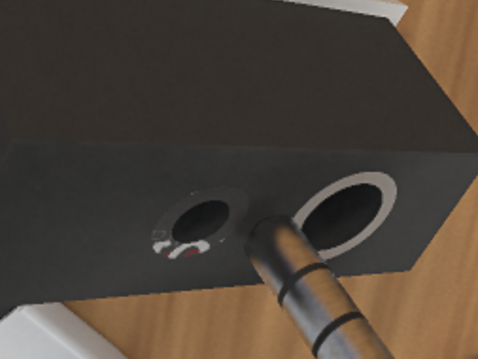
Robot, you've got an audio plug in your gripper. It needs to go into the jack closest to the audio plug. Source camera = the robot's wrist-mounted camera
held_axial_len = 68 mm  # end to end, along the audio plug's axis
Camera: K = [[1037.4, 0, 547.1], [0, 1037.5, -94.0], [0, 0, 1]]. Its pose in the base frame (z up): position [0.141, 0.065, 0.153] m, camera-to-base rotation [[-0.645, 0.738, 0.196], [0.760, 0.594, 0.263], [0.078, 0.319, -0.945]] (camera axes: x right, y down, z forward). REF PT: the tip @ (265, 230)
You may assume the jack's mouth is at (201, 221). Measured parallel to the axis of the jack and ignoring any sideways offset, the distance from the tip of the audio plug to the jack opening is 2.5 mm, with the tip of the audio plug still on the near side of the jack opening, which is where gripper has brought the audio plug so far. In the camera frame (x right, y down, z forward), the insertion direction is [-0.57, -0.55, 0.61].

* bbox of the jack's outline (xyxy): [171, 199, 229, 243]
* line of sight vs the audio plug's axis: 55 deg
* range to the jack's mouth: 12.8 cm
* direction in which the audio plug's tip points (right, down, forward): [-0.63, -0.48, 0.60]
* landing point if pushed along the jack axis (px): (257, 214)
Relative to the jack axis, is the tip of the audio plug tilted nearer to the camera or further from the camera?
further
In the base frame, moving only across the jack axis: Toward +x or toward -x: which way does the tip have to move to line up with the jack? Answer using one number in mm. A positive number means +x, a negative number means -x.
+1.5
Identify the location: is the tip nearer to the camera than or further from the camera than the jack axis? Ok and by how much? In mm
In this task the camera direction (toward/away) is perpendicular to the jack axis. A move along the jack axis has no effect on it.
4.4 mm further
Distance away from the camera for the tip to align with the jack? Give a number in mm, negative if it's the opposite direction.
-4.4
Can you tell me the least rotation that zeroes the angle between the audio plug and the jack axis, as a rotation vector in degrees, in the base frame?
[1, 4, -3]
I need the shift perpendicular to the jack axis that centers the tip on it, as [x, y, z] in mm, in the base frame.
[1.5, -5.5, 4.3]
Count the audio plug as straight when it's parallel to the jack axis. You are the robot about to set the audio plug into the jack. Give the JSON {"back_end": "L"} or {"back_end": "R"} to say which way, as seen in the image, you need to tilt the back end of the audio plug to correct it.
{"back_end": "L"}
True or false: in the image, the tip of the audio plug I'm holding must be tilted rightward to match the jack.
True
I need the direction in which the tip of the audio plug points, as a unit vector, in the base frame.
[0.17, -0.61, -0.77]
